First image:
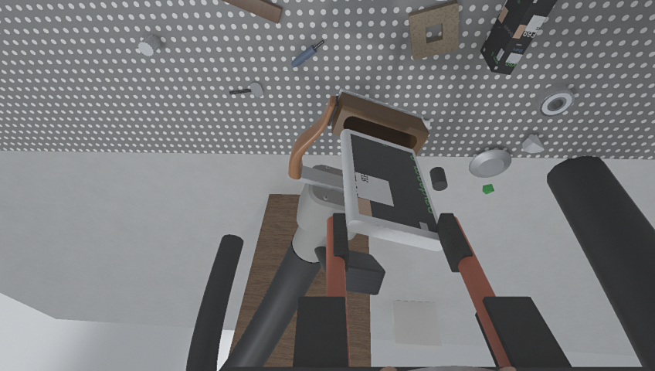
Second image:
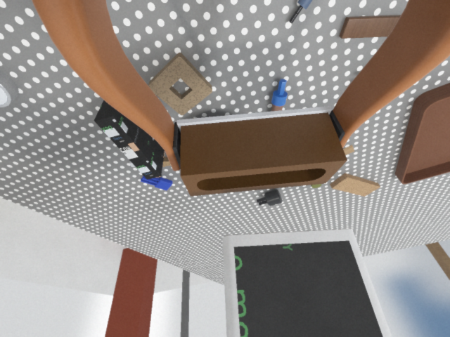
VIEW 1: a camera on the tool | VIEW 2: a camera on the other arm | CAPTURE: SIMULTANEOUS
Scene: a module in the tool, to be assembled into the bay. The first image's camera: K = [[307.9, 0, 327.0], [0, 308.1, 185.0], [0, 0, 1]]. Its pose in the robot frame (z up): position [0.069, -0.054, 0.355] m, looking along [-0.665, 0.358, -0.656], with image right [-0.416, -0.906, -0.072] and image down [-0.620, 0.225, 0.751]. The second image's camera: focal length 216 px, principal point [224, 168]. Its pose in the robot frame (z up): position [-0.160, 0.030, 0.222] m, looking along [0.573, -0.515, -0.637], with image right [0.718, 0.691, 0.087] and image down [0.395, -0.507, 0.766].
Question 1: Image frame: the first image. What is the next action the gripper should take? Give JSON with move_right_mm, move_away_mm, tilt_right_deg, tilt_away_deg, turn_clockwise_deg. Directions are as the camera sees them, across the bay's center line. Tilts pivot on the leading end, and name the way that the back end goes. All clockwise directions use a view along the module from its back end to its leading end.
{"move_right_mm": 3.9, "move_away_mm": 7.2, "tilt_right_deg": 1, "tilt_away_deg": -5, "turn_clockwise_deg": -1}

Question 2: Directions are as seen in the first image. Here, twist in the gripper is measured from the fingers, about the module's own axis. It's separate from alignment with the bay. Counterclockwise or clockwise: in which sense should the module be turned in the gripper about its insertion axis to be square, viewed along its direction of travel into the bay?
Counterclockwise
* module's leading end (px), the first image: [378, 144]
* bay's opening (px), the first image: [380, 133]
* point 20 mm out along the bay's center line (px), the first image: [384, 146]
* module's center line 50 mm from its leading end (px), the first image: [388, 193]
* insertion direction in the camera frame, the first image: [0.00, -0.61, 0.79]
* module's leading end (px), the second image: [286, 234]
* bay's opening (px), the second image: [260, 180]
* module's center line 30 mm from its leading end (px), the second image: [303, 316]
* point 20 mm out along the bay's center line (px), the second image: [268, 221]
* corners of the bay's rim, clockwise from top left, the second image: [195, 180], [329, 167], [318, 180], [199, 191]
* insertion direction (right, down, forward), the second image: [-0.09, -0.88, 0.47]
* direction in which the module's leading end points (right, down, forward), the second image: [-0.05, -0.84, 0.54]
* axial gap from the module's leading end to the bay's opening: 26.0 mm
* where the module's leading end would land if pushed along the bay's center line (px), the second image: [275, 181]
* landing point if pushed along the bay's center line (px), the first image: [373, 127]
